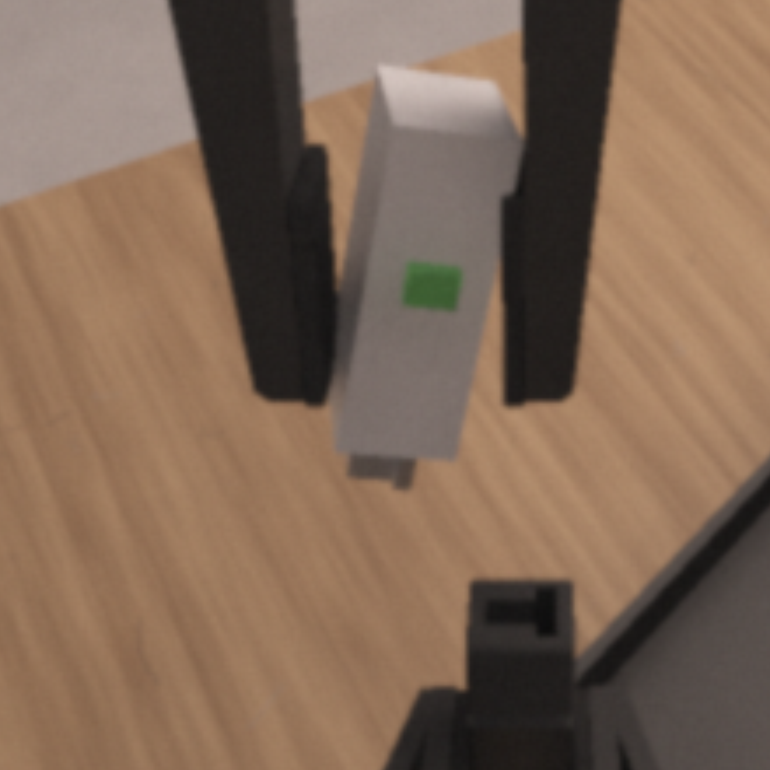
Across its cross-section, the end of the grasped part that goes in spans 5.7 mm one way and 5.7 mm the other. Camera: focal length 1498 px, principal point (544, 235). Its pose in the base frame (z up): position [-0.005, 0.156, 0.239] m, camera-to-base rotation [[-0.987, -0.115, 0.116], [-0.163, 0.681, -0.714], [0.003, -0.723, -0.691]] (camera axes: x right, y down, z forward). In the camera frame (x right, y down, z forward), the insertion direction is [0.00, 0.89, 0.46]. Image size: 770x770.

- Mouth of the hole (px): (521, 610)
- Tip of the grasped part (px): (376, 472)
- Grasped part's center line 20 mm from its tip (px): (414, 274)
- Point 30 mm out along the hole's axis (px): (518, 299)
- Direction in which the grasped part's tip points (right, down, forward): [-0.20, 0.91, 0.37]
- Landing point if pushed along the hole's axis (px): (378, 509)
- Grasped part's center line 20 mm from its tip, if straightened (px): (364, 279)

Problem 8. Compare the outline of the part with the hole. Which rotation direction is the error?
Counterclockwise

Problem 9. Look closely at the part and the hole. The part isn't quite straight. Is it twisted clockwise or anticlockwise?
anticlockwise

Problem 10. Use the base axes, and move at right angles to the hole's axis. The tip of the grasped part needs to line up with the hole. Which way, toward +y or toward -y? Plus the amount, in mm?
10.8 mm +y

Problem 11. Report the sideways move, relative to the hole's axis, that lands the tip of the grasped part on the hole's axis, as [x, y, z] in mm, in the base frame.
[-15.2, 10.8, 3.9]

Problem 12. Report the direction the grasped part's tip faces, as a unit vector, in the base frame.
[0.14, 0.39, -0.91]

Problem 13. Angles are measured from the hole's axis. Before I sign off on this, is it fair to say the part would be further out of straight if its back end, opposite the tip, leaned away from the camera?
Yes

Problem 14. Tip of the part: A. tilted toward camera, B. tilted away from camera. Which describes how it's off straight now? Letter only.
A

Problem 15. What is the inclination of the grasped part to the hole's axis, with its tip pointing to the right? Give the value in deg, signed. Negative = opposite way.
-12.1

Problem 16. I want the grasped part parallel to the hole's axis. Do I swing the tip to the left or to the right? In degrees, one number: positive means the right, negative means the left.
12.1

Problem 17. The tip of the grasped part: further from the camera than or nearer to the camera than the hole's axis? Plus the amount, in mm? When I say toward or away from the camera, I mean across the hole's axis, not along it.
14.8 mm further

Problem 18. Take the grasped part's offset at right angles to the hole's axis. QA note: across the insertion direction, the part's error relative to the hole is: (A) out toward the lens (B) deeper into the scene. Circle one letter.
B
